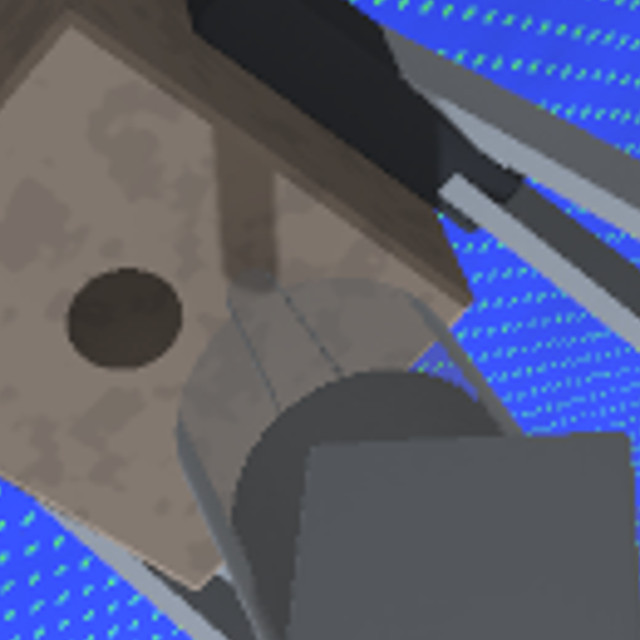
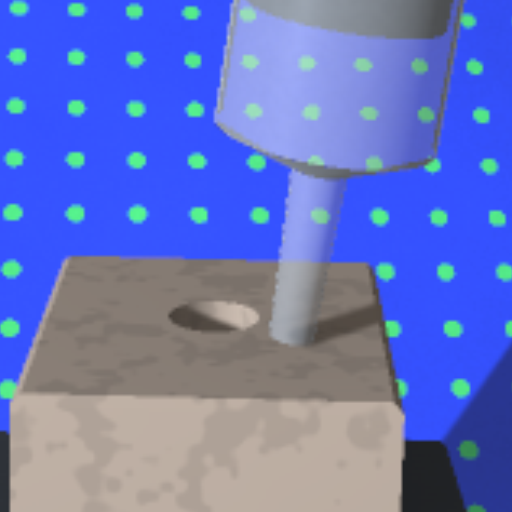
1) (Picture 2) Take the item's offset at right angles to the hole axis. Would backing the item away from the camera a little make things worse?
No
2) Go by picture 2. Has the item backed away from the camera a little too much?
No
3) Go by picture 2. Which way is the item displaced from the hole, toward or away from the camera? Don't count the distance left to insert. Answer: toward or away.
toward
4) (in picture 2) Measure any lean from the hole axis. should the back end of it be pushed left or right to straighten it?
left
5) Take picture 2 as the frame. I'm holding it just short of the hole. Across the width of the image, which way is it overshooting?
To the right.
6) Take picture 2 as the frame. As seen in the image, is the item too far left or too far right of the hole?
Too far right
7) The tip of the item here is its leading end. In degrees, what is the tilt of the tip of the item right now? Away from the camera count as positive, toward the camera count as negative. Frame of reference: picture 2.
+2°
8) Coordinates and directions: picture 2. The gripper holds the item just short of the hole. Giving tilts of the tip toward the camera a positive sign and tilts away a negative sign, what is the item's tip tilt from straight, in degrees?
-2°
